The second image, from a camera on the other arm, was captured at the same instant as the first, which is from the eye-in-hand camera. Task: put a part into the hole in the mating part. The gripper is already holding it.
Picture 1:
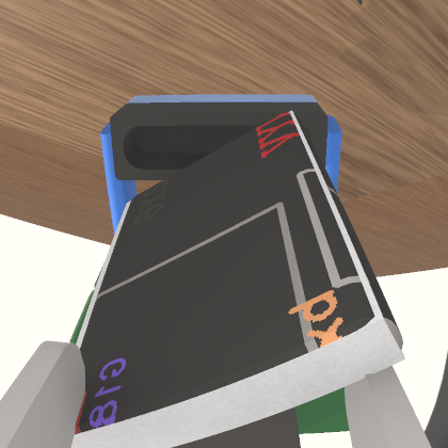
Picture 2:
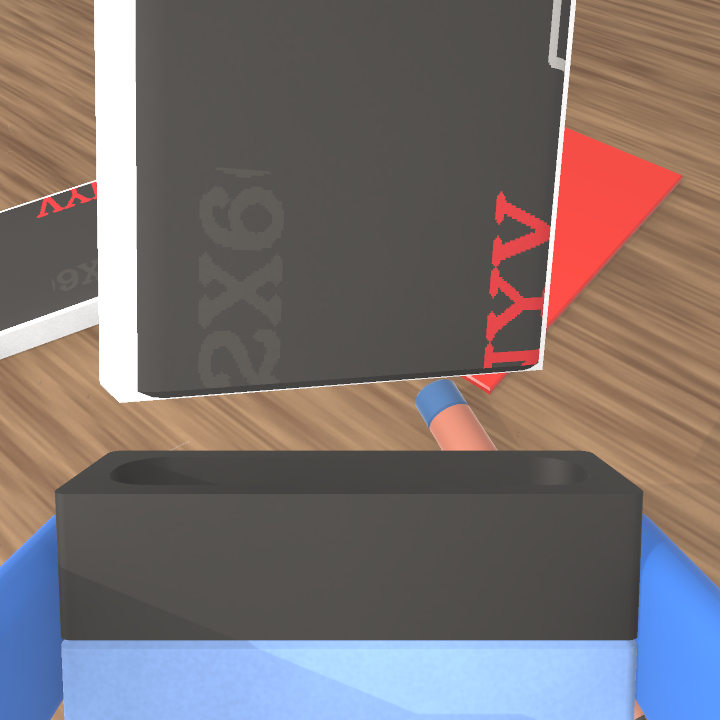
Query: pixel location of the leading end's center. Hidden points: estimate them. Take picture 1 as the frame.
x=214, y=170
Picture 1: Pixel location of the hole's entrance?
x=217, y=147
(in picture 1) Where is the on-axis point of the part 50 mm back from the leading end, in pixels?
x=211, y=262
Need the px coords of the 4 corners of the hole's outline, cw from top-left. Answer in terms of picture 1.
x=121, y=126, x=315, y=125, x=313, y=169, x=125, y=169
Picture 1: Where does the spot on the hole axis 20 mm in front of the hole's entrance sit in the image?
x=213, y=167
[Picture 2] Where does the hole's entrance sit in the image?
x=349, y=469
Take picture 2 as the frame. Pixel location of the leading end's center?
x=348, y=375
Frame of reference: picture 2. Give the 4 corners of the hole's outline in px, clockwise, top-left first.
x=95, y=484, x=130, y=456, x=569, y=456, x=603, y=484
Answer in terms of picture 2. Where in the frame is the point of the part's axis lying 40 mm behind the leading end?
x=362, y=69
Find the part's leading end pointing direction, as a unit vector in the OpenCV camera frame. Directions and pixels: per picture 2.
[-0.05, 0.98, 0.18]
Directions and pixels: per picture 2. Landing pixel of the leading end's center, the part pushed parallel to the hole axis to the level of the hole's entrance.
x=348, y=475
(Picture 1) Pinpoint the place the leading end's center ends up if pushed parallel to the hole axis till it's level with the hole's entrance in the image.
x=217, y=156
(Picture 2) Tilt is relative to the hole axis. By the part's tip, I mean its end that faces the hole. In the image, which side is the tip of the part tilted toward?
Left
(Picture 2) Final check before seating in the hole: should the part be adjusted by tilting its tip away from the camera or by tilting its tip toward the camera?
It should be adjusted by tilting its tip 4° toward the camera.
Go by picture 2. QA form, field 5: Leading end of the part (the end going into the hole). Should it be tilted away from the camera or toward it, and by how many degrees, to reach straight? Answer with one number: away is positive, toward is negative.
-4°
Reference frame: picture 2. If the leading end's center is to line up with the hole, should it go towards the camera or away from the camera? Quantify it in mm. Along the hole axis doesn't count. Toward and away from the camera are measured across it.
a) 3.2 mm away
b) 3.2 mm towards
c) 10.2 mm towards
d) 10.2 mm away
a
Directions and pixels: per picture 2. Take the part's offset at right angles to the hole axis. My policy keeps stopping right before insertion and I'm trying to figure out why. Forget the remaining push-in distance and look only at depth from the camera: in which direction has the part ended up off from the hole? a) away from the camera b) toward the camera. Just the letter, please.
b
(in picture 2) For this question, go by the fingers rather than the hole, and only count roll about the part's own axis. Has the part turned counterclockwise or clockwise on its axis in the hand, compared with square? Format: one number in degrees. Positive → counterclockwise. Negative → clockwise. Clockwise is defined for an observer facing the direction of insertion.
+30
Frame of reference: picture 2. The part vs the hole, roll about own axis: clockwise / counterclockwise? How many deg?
counterclockwise, 30°
